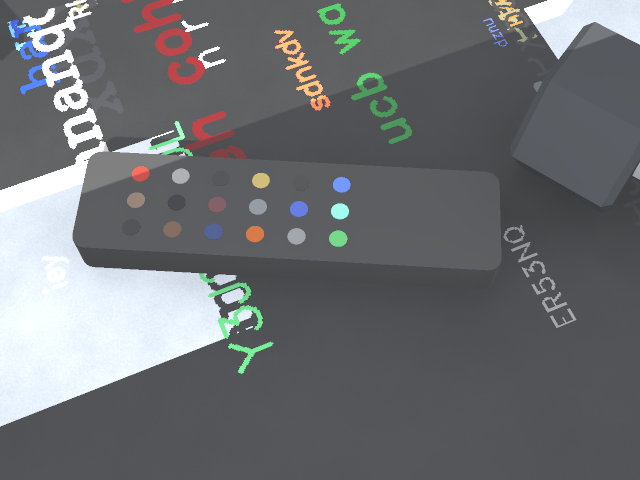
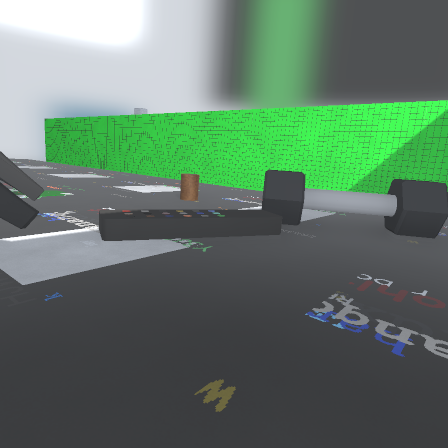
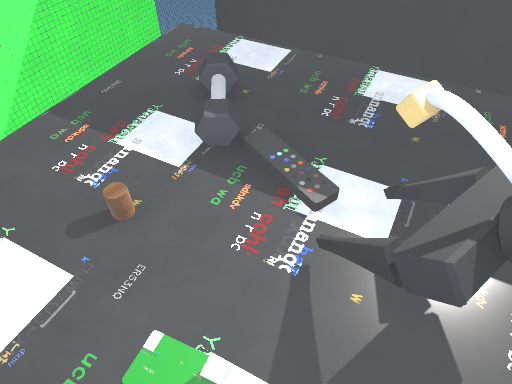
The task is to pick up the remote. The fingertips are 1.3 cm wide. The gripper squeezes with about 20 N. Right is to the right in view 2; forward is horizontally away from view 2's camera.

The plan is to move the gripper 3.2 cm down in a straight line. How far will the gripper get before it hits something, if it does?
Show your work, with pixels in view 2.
Path of the gripper's tip: (36, 205) to (38, 246)
Height above the table: 2.4 cm to -0.8 cm
After 2.0 cm, a finger hits the table at (26, 259).
Answer: About 2.0 cm
